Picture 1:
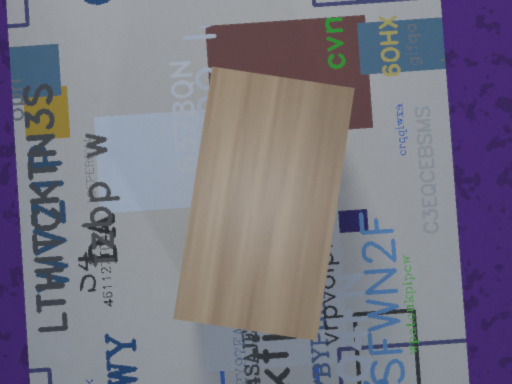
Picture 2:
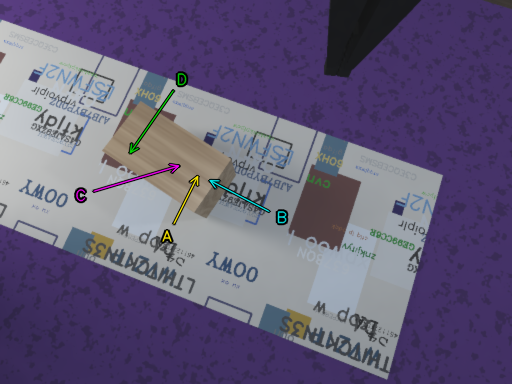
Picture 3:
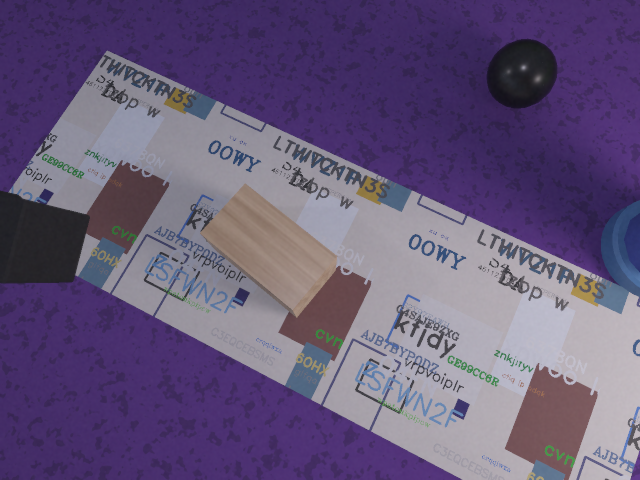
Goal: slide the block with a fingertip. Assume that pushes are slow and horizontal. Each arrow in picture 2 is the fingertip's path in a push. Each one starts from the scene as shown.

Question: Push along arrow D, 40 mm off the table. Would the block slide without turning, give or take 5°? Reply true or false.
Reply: false

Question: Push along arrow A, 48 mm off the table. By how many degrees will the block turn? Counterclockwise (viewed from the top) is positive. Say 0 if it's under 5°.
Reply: 31
